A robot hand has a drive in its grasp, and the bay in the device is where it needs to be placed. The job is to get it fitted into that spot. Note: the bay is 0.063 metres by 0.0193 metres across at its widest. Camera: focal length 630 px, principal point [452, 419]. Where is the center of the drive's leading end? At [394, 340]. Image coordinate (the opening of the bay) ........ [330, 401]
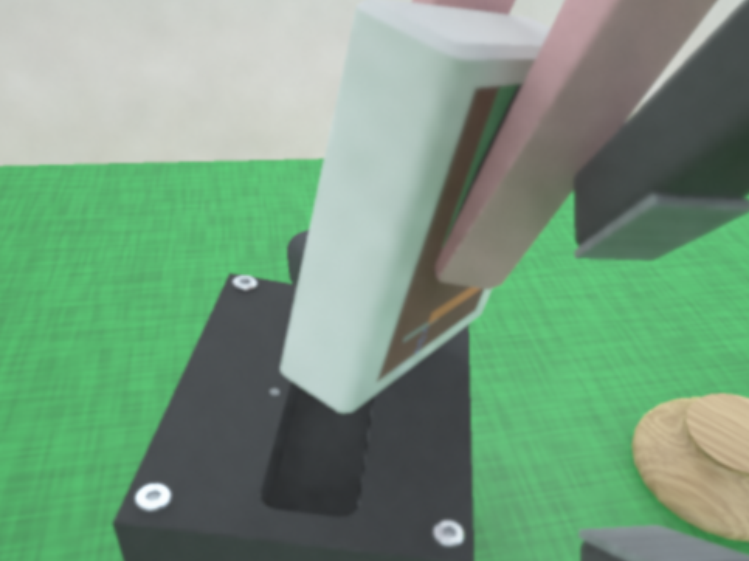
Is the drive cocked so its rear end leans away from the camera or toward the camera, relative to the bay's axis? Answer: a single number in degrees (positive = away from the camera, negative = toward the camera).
4.6
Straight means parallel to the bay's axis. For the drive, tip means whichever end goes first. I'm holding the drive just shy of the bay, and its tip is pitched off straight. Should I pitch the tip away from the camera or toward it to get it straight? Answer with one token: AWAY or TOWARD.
AWAY
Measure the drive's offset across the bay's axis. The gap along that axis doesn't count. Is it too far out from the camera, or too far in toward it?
Too far out from the camera, 6 mm.
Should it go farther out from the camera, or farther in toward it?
Farther in toward the camera, 6 mm.
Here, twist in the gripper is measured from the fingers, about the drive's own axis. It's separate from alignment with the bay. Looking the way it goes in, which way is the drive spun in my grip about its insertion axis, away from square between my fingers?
Counterclockwise
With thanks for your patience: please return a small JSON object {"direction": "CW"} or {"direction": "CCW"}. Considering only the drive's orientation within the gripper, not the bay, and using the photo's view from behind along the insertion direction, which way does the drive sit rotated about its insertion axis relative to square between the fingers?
{"direction": "CCW"}
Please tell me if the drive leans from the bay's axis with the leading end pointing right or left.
Left
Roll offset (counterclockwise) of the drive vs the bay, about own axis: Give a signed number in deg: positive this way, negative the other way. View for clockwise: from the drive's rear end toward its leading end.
-29.9
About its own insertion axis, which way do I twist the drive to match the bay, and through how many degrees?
Counterclockwise, through 29.9 degrees.
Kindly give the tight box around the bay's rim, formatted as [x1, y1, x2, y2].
[256, 312, 383, 519]
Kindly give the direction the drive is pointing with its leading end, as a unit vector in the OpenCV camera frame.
[-0.33, 0.72, 0.61]
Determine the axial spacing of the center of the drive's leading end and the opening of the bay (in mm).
15 mm
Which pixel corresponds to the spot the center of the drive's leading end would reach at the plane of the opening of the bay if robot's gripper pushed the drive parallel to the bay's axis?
[385, 390]
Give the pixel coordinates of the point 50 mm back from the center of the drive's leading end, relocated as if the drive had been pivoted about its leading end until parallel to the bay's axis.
[435, 107]
